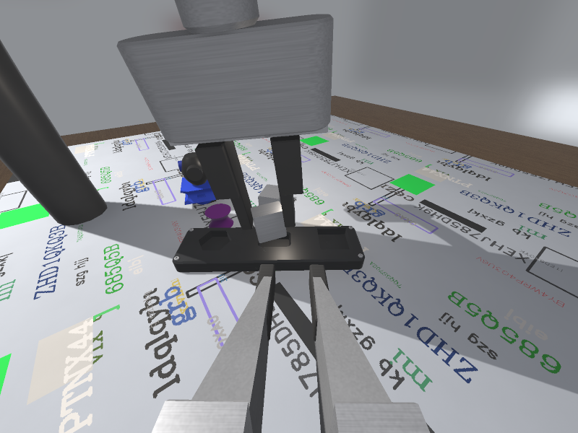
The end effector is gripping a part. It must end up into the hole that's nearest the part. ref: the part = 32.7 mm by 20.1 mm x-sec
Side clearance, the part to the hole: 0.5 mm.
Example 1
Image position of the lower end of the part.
[271, 234]
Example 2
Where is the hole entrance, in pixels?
[274, 239]
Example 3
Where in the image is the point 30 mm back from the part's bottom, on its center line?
[267, 213]
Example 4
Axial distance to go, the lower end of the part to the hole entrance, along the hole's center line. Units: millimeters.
6 mm
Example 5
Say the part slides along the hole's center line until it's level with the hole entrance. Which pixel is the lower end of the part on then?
[271, 237]
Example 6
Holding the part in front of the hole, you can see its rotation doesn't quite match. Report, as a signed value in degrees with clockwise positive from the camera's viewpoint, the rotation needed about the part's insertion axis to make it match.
+15 degrees
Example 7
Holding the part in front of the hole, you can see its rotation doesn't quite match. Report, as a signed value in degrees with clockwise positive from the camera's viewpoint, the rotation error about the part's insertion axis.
-15 degrees
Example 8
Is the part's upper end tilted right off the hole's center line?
no
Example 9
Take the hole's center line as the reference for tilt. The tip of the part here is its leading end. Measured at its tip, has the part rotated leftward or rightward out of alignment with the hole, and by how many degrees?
Rightward, 5°
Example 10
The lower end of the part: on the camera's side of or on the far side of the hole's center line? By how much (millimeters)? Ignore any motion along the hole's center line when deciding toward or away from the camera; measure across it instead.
far side, 3 mm
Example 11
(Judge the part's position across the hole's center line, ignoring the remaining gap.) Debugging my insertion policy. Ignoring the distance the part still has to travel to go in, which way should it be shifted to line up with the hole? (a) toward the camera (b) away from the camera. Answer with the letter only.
a
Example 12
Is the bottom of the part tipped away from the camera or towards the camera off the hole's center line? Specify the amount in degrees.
0°
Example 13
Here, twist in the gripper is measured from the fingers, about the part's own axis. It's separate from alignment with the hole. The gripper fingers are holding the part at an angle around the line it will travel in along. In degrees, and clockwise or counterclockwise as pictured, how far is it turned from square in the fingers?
17 degrees, counterclockwise
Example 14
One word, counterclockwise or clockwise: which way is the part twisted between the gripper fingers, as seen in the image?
counterclockwise
